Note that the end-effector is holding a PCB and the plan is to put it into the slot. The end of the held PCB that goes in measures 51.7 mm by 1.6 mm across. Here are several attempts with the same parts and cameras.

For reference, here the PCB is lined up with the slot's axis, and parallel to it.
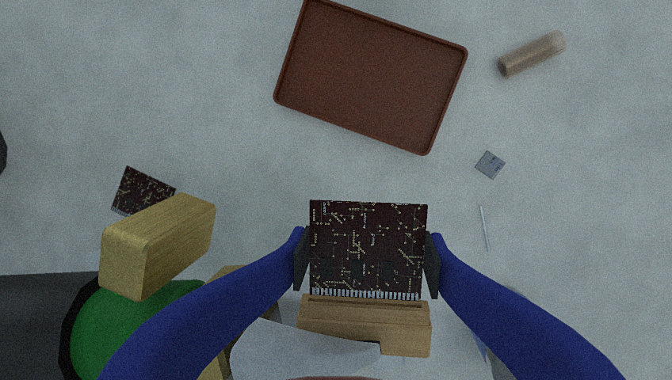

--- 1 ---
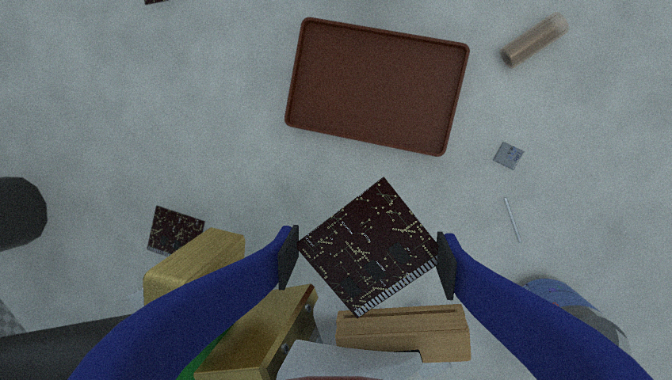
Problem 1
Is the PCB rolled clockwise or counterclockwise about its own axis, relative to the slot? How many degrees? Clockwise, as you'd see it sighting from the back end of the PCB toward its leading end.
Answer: counterclockwise, 1°
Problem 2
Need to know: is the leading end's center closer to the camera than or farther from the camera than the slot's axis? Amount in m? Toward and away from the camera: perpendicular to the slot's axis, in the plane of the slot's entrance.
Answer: closer, 0.0035 m
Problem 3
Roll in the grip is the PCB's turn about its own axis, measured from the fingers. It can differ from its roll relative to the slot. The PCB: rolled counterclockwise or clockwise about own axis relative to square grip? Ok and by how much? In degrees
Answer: clockwise, 1°
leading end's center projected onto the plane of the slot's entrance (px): [404, 316]

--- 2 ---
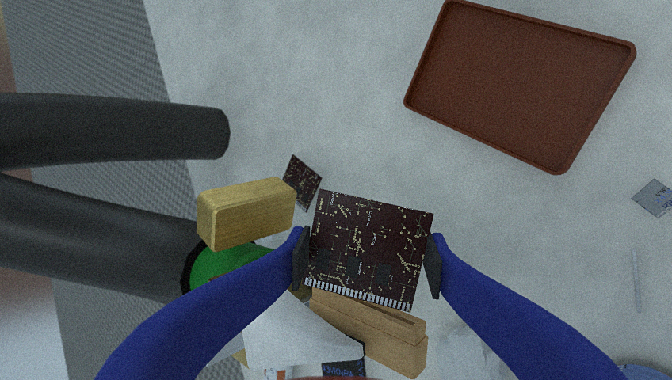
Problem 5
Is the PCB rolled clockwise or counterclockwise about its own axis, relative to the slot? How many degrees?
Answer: counterclockwise, 28°
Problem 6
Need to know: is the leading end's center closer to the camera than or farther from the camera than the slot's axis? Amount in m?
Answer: closer, 0.0061 m
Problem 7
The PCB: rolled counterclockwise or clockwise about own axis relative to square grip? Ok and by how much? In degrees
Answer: clockwise, 6°
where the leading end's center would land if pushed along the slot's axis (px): [354, 308]

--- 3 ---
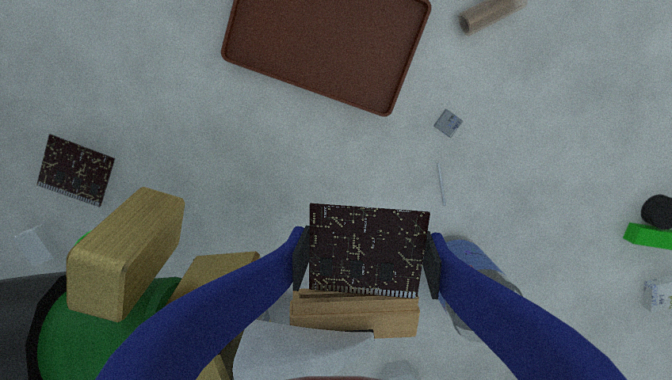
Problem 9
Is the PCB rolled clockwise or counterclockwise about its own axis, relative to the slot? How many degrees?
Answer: clockwise, 10°
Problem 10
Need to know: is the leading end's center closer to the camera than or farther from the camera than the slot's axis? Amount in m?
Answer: farther, 0.0006 m
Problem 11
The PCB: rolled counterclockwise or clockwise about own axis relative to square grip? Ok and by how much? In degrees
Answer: 0°
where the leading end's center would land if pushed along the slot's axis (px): [362, 293]

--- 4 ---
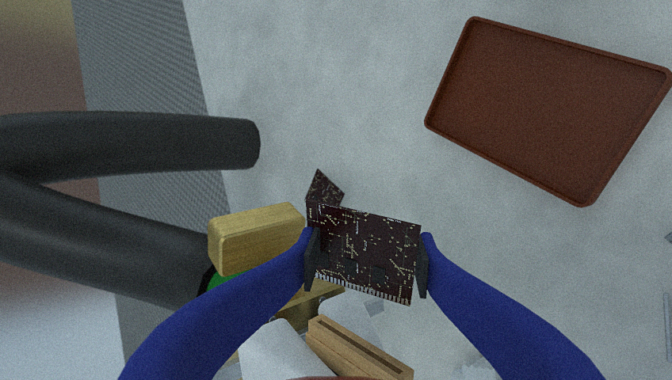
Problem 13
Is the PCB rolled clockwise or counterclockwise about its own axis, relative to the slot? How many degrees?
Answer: counterclockwise, 22°
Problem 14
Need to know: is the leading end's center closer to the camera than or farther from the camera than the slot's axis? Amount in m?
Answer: farther, 0.0101 m
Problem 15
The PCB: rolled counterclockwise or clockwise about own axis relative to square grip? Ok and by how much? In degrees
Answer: clockwise, 18°
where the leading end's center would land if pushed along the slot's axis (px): [357, 330]

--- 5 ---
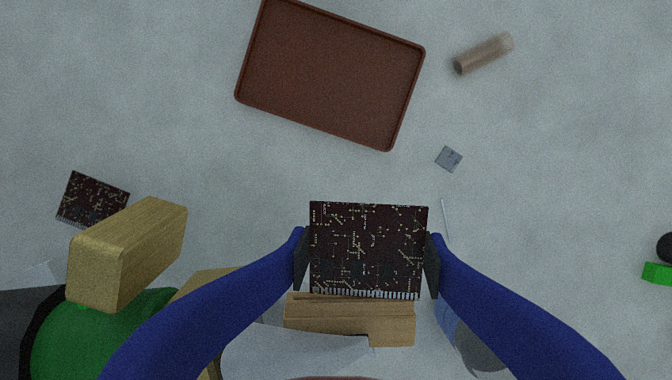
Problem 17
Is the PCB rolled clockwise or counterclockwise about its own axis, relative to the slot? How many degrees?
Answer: clockwise, 8°
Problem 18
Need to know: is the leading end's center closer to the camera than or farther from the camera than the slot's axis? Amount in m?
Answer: closer, 0.0006 m
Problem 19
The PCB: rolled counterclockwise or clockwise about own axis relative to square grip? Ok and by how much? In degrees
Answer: 0°
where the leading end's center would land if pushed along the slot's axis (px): [363, 298]

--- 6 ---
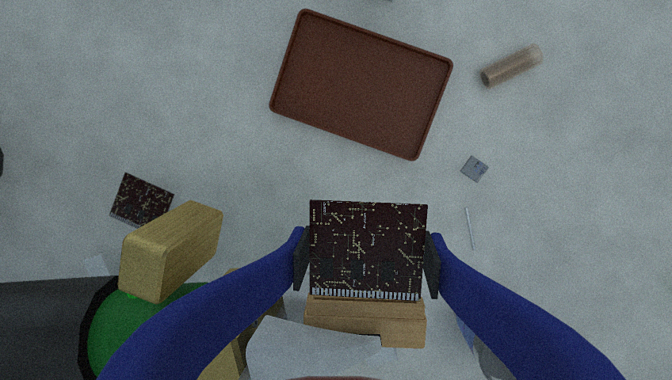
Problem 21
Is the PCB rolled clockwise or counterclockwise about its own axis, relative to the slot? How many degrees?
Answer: clockwise, 2°
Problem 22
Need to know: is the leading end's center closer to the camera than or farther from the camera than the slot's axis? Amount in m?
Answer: closer, 0.0165 m
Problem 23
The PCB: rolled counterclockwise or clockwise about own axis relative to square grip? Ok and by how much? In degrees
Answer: 0°
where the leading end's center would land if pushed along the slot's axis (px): [363, 317]
